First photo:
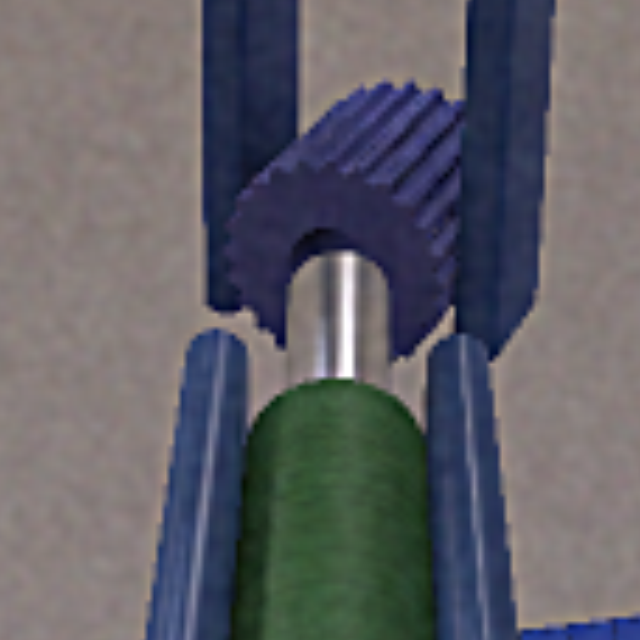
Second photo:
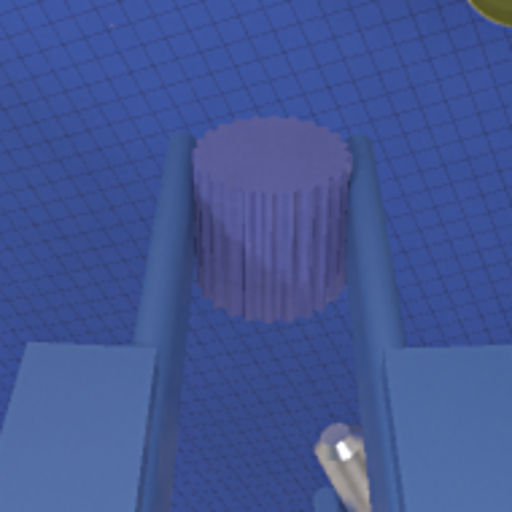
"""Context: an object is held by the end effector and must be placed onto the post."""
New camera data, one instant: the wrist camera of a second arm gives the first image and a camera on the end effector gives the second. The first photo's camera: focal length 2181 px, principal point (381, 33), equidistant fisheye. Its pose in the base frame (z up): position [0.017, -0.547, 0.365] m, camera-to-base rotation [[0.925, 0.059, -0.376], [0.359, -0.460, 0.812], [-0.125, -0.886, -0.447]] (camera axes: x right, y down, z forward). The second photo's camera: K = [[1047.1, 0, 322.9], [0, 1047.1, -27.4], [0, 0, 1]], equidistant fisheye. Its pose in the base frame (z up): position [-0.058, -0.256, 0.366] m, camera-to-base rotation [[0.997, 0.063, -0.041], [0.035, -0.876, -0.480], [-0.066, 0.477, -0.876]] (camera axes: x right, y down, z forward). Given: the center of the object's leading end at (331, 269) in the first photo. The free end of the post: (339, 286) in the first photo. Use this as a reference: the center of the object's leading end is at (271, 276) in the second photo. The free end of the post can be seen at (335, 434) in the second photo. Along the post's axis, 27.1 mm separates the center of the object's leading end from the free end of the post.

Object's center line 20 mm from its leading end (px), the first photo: (399, 194)
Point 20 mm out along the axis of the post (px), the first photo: (341, 192)
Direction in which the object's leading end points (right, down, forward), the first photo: [-0.36, 0.32, -0.88]
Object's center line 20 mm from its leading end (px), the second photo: (271, 173)
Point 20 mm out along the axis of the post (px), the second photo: (292, 353)
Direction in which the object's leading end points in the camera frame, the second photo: [-0.03, 0.94, 0.34]
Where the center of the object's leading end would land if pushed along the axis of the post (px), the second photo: (327, 388)
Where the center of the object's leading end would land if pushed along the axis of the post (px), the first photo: (327, 402)
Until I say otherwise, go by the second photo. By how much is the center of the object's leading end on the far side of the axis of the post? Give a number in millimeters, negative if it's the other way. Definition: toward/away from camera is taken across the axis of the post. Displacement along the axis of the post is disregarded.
12
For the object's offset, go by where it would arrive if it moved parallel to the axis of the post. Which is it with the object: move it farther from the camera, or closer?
Move it closer to the camera, 12 mm.
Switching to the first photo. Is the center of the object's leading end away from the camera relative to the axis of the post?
Yes
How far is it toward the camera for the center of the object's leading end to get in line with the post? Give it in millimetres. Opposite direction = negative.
12
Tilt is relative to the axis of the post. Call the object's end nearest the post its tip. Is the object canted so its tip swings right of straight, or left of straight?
Left
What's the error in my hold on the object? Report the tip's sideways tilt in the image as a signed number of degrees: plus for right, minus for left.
-21°
